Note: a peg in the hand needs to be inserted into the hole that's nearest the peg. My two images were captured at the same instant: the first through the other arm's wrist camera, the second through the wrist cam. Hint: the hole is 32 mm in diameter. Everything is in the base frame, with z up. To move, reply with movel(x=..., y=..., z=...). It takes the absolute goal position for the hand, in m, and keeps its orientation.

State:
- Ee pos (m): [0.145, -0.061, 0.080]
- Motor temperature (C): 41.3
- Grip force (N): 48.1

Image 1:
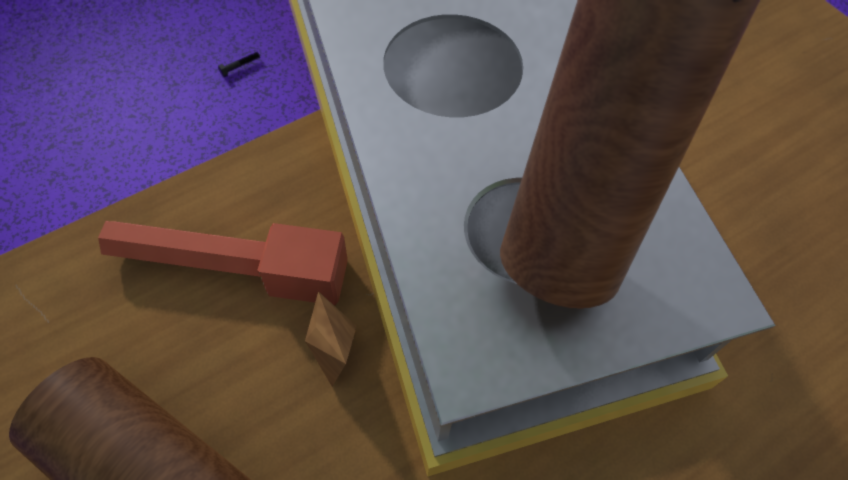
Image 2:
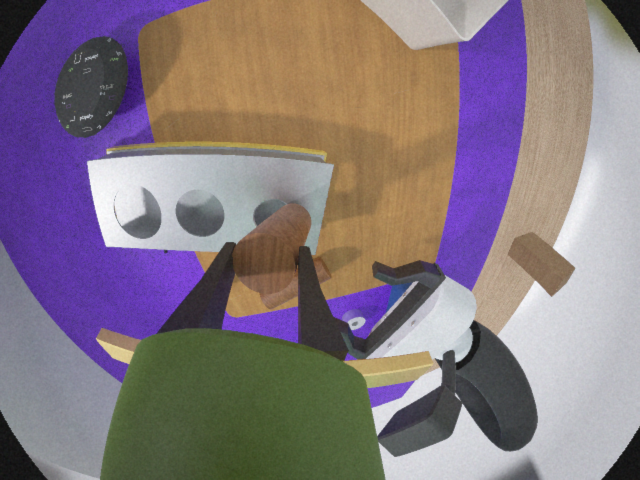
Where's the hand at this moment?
[0.145, -0.061, 0.080]
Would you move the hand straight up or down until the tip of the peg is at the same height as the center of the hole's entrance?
movel(x=0.145, y=-0.061, z=0.071)
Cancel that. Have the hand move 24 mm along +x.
movel(x=0.169, y=-0.061, z=0.080)
